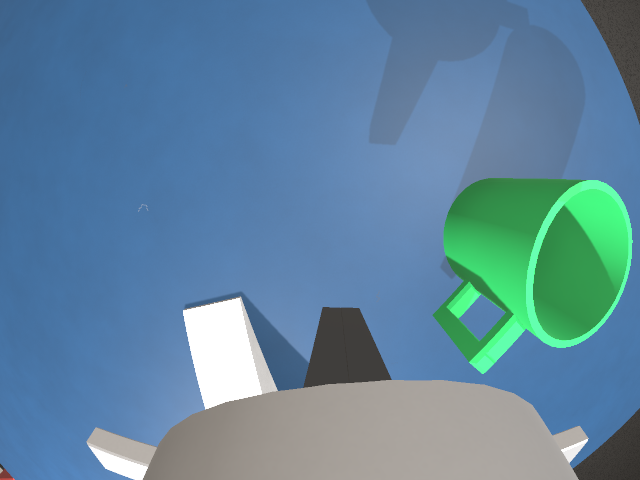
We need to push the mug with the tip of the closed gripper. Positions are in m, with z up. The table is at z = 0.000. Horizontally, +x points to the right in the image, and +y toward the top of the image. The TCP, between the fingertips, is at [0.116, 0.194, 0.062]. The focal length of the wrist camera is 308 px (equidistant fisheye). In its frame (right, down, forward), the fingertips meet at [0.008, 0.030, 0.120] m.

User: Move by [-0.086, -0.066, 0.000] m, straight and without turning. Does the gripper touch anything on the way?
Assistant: No.

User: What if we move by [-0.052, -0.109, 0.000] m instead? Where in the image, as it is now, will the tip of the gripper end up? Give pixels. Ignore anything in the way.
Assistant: [245, 474]

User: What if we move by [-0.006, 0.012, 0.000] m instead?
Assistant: [325, 286]
